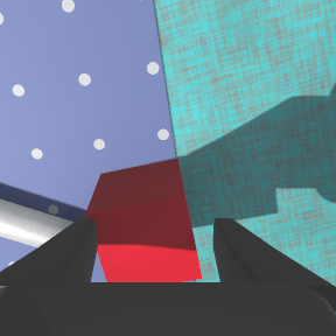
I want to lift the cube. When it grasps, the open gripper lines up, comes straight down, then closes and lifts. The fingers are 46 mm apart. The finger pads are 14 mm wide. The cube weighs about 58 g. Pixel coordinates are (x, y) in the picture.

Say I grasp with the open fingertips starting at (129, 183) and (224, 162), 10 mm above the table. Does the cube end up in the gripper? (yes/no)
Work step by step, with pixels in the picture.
Way in: a finger hits the cube at (116, 228).
Answer: no
